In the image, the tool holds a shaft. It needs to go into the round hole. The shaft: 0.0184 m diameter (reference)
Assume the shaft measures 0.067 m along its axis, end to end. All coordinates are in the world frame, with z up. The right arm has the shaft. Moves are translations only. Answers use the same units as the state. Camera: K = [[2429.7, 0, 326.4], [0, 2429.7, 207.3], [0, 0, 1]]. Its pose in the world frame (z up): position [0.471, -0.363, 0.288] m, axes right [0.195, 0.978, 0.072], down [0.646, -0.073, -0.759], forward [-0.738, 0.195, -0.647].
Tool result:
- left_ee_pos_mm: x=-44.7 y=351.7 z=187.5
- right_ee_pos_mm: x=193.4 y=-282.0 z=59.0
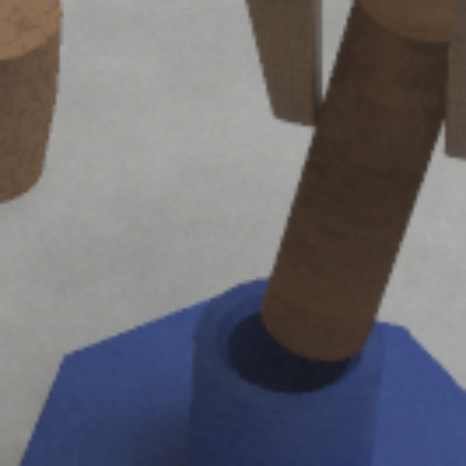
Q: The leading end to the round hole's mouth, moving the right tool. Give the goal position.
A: x=192.9 y=-286.0 z=54.0
